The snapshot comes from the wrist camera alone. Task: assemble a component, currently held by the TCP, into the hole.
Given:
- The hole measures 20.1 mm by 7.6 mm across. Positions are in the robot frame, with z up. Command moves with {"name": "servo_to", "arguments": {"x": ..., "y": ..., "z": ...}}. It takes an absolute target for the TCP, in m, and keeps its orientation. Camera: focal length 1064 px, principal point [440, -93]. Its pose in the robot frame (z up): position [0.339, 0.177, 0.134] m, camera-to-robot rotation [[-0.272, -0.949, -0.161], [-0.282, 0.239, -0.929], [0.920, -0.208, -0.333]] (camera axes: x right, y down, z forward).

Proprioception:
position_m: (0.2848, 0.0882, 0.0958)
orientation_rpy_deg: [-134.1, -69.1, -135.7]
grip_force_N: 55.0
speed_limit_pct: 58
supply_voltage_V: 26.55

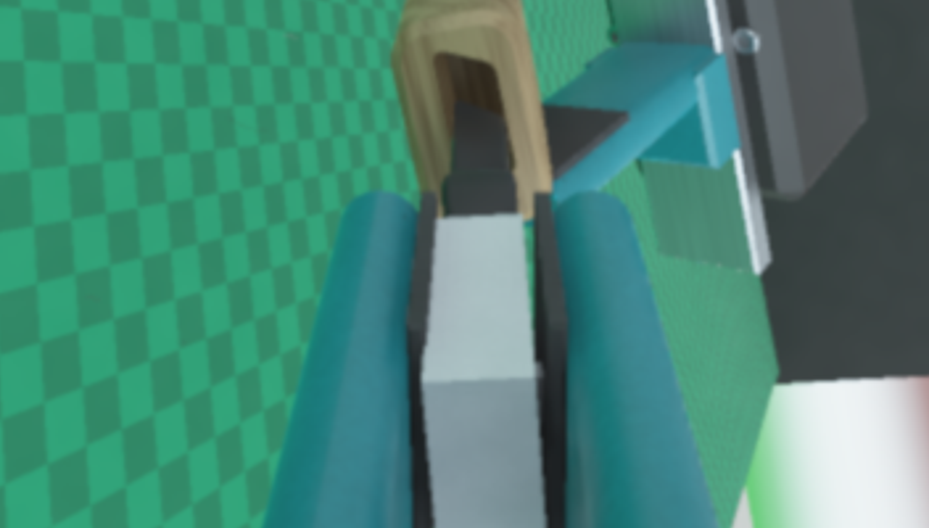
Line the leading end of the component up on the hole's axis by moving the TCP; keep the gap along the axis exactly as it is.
{"name": "servo_to", "arguments": {"x": 0.2898, "y": 0.0881, "z": 0.0962}}
